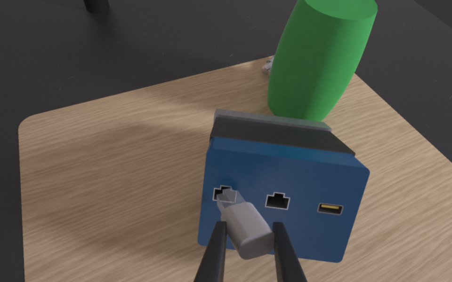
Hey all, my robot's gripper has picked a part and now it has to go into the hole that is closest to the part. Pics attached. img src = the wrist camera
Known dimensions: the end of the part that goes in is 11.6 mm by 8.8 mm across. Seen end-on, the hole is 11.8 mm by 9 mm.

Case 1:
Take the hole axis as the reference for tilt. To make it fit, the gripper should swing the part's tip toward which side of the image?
Right
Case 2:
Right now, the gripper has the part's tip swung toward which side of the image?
Left
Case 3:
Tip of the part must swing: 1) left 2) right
2
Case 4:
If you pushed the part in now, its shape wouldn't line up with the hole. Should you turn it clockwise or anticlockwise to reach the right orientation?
Turn it clockwise.
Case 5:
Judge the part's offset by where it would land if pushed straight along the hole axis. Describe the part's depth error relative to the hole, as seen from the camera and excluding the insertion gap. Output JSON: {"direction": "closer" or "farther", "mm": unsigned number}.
{"direction": "closer", "mm": 2.7}
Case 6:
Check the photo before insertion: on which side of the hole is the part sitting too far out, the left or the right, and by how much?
The right, 1.4 mm
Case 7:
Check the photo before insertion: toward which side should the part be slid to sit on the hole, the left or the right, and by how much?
The left, 1.4 mm
